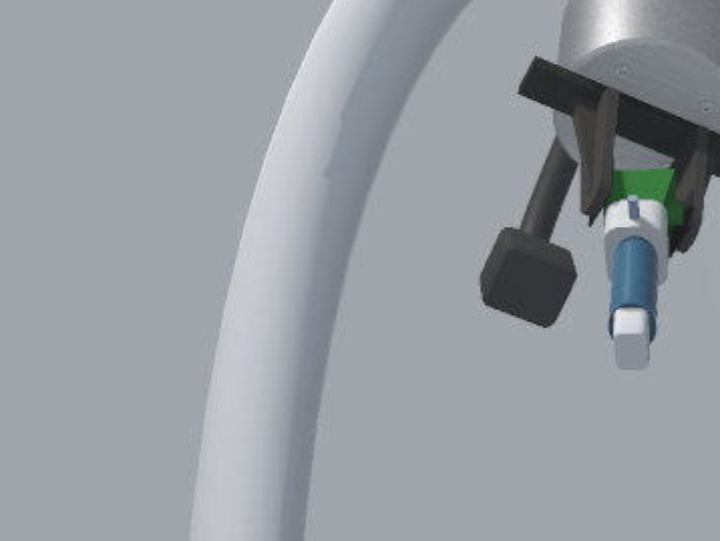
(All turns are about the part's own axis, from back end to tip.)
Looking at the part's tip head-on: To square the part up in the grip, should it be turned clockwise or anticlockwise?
Clockwise
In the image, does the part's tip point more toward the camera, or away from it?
Toward
